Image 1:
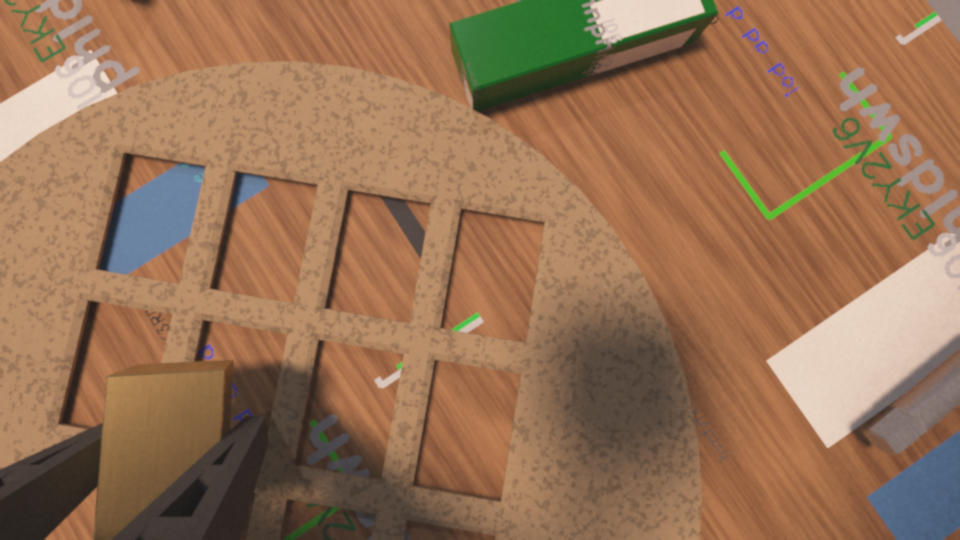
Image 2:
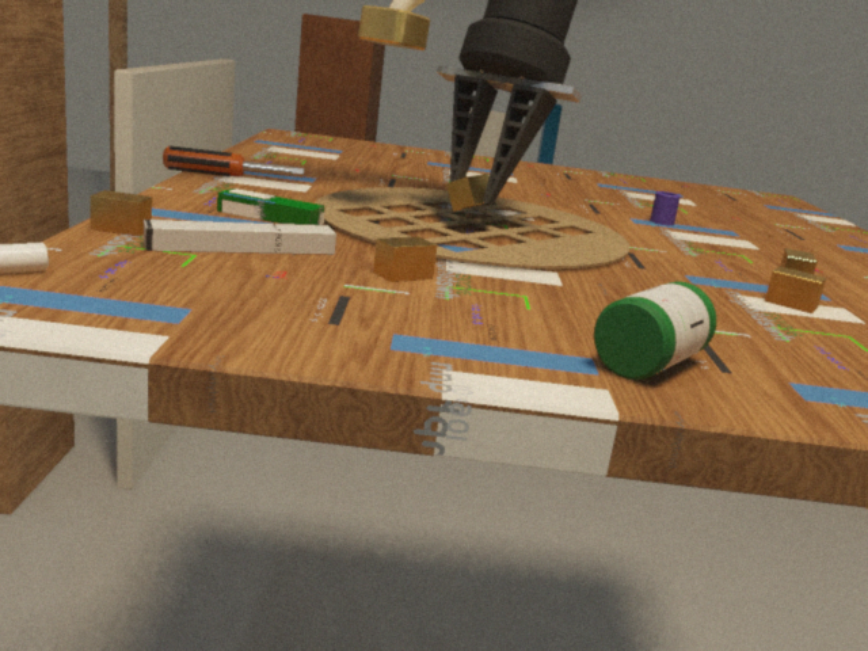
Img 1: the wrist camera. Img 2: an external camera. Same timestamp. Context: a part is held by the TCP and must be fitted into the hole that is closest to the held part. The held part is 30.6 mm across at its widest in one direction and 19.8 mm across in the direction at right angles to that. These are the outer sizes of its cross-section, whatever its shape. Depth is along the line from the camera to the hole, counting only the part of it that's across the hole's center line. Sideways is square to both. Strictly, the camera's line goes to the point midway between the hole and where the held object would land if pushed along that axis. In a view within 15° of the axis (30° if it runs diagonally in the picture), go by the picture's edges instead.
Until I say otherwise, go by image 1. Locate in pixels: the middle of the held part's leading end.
(184, 424)

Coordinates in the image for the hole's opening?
(229, 389)

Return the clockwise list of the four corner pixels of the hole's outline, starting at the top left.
(200, 319), (286, 334), (260, 461), (172, 446)

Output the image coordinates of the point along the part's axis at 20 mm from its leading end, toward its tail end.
(165, 448)

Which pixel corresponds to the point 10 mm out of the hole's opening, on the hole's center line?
(207, 397)

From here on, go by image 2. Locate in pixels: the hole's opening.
(466, 227)

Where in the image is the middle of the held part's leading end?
(474, 205)

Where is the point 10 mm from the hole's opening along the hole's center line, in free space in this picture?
(468, 214)

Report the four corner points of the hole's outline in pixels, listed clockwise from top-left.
(438, 225), (469, 221), (494, 229), (463, 233)

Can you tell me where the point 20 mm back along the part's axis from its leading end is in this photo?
(467, 180)

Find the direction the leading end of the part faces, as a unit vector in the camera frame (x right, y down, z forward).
[0.26, 0.96, 0.11]

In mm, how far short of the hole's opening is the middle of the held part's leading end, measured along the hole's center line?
16.4 mm

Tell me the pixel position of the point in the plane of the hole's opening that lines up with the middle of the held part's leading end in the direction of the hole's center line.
(471, 227)

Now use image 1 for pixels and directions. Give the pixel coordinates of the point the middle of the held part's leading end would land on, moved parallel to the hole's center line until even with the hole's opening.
(224, 408)

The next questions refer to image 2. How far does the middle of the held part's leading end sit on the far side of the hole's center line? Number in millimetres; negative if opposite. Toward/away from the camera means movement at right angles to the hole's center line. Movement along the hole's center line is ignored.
+3.7

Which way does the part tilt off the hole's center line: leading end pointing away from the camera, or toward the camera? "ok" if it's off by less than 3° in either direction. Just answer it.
Toward

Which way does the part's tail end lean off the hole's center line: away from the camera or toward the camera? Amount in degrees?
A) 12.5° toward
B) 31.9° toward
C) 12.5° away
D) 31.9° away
C

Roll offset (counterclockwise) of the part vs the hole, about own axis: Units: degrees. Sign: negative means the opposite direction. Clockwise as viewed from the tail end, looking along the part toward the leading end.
+9.6

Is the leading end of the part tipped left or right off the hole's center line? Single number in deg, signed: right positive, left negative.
+22.8
